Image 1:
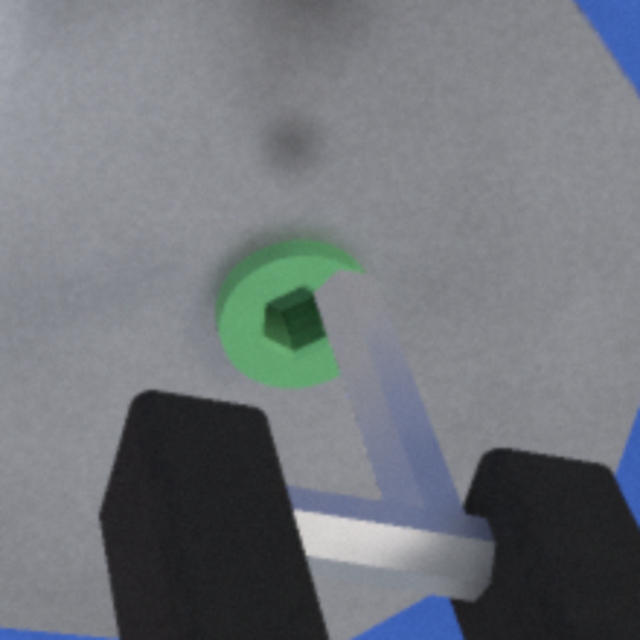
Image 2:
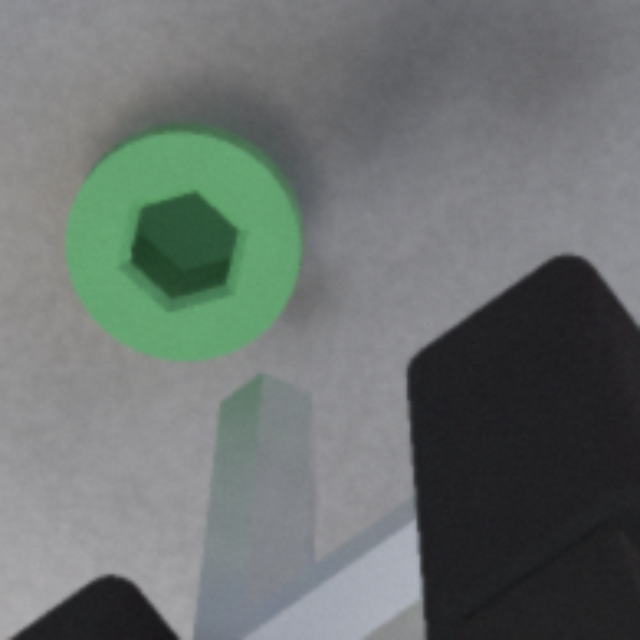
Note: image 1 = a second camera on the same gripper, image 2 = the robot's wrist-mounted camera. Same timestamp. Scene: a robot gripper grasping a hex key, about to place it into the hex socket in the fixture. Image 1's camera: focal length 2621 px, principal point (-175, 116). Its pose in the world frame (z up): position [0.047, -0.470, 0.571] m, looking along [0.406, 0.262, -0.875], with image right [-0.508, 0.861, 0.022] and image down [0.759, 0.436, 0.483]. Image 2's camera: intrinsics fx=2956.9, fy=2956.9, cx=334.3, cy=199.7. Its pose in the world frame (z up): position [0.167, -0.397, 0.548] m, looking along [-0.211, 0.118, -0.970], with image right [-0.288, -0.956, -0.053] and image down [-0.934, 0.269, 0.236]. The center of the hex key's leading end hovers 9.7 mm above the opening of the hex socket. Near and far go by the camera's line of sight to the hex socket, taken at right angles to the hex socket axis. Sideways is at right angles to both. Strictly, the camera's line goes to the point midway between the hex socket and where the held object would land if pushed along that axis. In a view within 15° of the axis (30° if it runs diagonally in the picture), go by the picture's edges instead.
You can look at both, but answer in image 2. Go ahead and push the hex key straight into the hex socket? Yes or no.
No. Swing the hex key's tail end 3° to the left, pivoting on its tip. Twist it 20° clockwise, as seen from its tail end. Move the hex key 7.5 mm to the left and 5.0 mm nearer to the camera. Then push it straight in.
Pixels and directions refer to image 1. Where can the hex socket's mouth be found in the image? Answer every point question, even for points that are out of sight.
(298, 323)
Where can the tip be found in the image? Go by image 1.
(347, 296)
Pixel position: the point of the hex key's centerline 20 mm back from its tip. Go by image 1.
(395, 431)
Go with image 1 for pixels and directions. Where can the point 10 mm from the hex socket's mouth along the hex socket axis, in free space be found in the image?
(320, 390)
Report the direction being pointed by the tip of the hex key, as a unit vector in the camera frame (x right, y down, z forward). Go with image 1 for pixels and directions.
[0.00, -0.44, 0.90]
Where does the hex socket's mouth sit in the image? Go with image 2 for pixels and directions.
(182, 248)
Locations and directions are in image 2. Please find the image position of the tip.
(269, 419)
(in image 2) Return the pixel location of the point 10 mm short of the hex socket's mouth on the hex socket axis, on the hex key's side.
(163, 294)
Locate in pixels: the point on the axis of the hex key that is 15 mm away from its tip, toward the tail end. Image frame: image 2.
(262, 518)
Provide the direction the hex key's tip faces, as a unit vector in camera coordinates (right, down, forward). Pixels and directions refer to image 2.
[0.00, -0.26, 0.97]
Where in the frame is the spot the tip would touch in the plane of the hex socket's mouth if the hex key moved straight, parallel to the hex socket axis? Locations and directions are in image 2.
(281, 367)
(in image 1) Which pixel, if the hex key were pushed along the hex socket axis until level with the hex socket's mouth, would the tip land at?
(324, 233)
